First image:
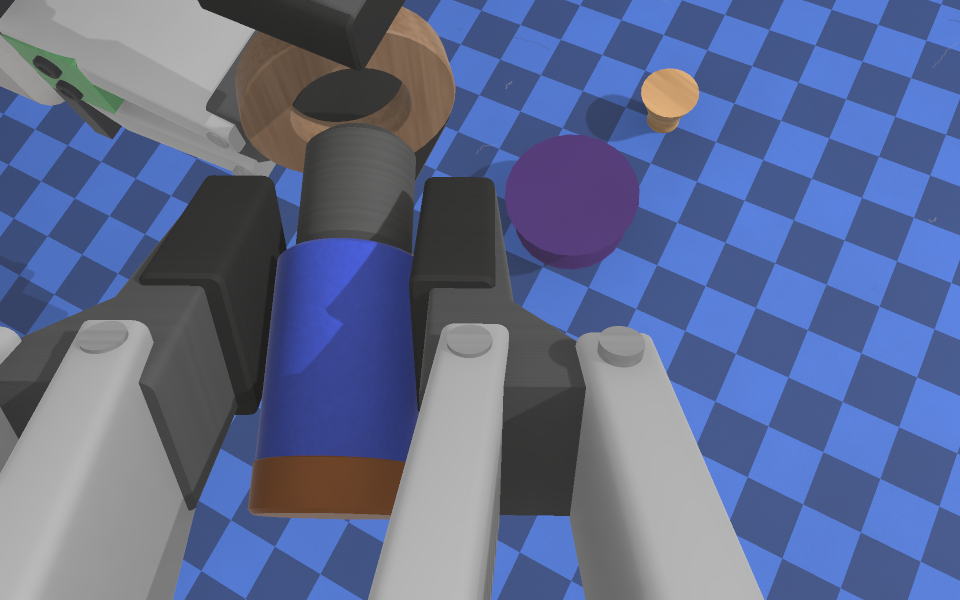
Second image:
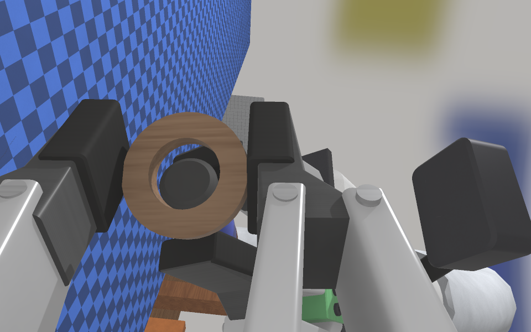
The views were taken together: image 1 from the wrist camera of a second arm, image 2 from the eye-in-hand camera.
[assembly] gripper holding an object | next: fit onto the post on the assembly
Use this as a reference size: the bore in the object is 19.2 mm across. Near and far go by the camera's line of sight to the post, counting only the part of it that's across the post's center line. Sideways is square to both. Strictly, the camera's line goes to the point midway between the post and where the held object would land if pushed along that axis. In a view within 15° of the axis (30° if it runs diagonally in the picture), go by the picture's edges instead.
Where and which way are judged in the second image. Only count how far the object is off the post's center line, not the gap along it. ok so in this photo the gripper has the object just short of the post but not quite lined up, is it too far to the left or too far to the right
too far to the right

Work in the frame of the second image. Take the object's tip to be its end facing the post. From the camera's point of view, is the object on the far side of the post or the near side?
The near side

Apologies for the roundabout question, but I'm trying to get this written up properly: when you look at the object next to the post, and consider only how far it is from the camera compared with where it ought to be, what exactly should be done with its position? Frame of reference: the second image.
Move it farther from the camera

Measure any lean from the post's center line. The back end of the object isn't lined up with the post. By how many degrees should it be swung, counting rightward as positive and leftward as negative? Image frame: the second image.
+11°

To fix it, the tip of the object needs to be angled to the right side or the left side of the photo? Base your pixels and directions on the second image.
It needs to be angled to the left side.

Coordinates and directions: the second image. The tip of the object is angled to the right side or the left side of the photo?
It is angled to the right side.

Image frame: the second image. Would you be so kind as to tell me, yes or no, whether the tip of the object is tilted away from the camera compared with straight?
Yes

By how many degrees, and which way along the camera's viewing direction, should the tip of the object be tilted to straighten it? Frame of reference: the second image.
13° toward the camera

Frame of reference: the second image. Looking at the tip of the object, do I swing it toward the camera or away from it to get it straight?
Toward
